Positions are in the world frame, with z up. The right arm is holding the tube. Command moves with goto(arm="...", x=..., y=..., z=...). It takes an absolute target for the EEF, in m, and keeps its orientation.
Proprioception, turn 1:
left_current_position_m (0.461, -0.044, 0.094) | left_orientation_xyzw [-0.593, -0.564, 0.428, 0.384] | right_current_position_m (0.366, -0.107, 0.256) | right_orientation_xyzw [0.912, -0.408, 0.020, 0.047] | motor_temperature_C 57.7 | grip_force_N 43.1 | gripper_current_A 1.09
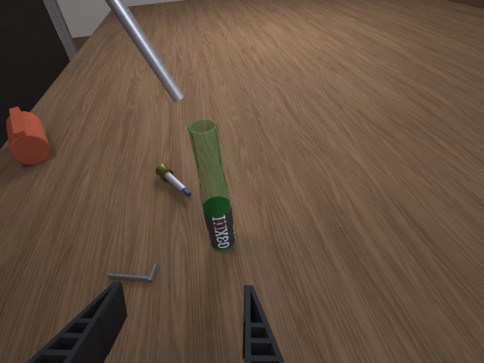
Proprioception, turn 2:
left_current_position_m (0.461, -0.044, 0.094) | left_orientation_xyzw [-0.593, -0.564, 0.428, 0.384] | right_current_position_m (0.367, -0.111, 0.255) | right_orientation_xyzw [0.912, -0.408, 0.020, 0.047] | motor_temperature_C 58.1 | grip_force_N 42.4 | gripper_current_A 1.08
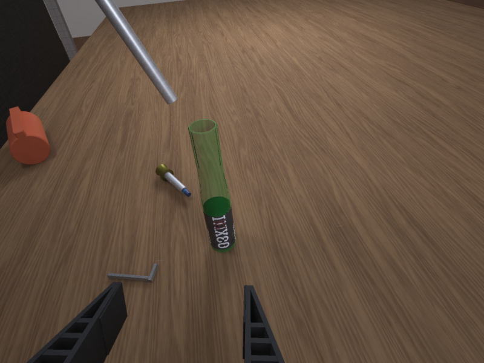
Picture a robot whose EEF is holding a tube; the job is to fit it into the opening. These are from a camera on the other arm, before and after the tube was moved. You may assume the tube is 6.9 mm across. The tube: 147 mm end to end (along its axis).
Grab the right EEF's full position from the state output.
(0.367, -0.111, 0.255)
